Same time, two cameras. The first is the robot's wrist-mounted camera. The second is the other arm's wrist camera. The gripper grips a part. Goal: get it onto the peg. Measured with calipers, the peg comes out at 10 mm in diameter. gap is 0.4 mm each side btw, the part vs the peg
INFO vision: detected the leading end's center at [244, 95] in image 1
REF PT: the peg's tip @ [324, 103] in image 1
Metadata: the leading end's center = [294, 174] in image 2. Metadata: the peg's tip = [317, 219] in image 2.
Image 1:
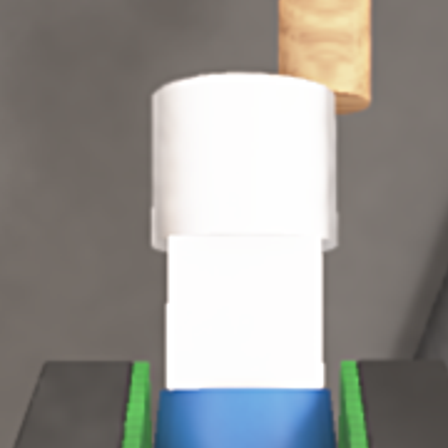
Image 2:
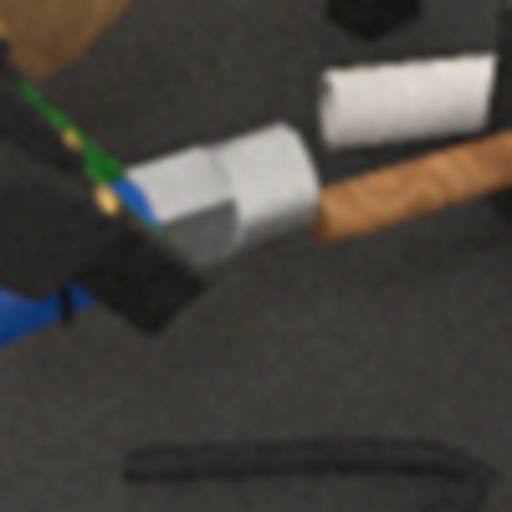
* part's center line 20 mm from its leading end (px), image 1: [244, 284]
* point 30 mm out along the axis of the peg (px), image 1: [322, 381]
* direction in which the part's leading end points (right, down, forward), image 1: [-0.01, -0.99, 0.16]
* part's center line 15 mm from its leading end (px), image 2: [222, 199]
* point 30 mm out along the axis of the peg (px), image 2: [169, 264]
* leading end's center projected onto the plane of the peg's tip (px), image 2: [297, 173]
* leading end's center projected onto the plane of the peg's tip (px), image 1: [244, 90]
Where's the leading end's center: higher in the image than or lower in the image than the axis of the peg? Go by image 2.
higher
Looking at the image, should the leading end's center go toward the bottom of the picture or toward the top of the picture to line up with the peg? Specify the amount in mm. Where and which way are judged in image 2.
down, 9.2 mm
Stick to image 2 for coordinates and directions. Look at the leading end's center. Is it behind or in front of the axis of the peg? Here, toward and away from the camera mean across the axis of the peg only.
behind
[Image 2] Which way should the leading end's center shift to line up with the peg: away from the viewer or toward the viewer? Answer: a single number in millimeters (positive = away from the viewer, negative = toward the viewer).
-3.0
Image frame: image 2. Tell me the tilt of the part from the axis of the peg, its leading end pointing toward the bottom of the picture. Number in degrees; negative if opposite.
-2.3
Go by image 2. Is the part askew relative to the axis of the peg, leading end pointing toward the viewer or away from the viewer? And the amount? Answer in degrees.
toward, 0.7 degrees
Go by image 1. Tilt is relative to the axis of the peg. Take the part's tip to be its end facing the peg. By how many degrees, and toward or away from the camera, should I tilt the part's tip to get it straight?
2.2 degrees, away from the camera.
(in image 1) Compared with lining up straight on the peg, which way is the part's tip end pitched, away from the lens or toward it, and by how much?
Toward the lens, 2.2°
